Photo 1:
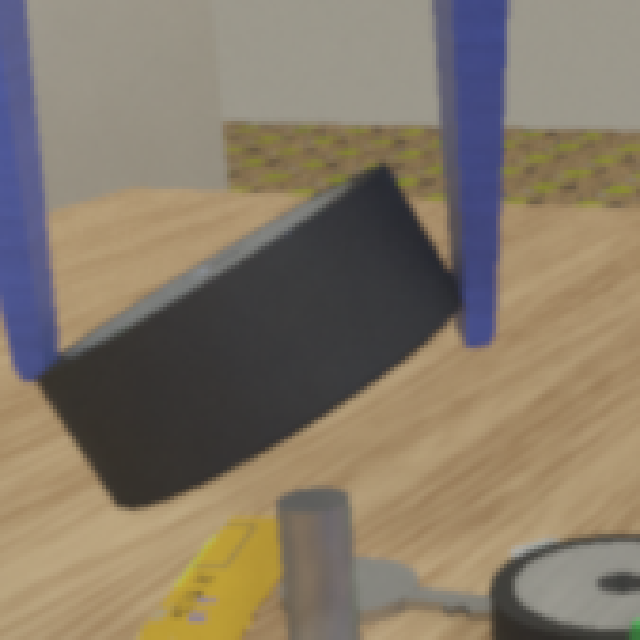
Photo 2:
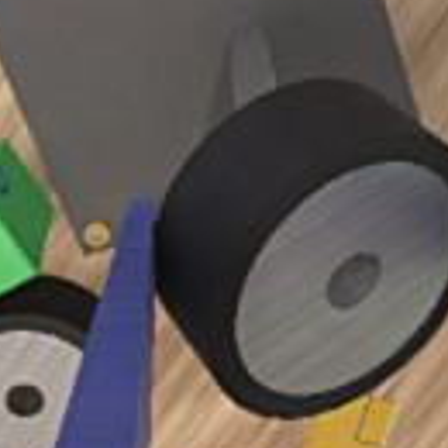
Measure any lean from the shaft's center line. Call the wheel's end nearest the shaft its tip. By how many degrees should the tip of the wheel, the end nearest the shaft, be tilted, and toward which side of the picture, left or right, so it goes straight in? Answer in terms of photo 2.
25° to the right

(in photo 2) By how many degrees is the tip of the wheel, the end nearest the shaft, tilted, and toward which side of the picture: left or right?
25° to the left

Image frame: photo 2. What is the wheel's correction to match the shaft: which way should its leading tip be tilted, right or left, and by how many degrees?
Right, 25 degrees

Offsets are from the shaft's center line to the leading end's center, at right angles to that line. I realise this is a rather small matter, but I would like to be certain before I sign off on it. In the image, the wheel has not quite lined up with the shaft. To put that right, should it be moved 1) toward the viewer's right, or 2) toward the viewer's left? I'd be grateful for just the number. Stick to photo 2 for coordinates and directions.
2

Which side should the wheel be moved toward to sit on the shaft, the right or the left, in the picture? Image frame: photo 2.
left

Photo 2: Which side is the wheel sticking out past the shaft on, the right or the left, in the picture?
right

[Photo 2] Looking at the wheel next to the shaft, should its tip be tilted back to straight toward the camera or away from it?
Its tip should be tilted back away from the camera.

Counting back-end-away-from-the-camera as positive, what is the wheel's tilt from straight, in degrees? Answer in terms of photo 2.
13 degrees
